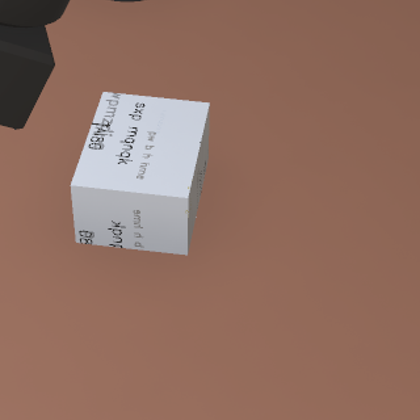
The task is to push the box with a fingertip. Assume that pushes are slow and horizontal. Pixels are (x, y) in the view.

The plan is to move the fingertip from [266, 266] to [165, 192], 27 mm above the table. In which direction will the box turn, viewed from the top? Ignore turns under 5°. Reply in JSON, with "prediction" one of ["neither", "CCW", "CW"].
{"prediction": "CW"}

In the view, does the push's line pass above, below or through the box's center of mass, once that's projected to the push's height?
Below it

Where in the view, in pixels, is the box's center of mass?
[144, 171]

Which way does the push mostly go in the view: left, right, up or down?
left
